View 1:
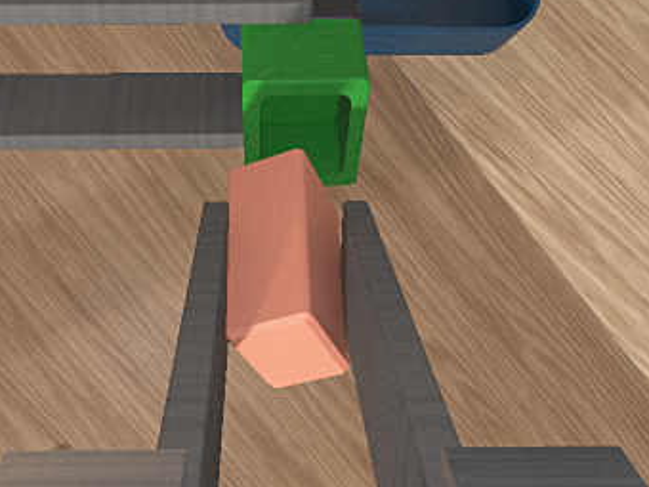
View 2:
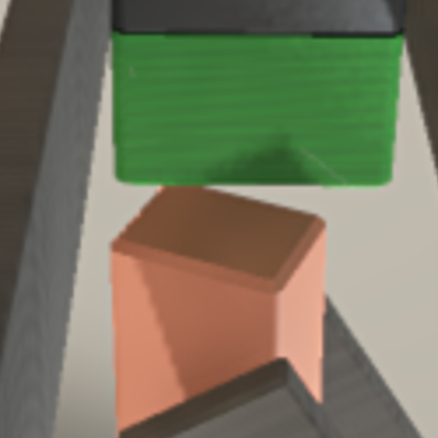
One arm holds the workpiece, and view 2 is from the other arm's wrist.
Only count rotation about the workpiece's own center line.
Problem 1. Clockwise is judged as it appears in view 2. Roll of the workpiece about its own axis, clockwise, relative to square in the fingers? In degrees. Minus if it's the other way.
+24.5

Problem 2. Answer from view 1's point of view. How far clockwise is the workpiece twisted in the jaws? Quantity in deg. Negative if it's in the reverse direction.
-24.5
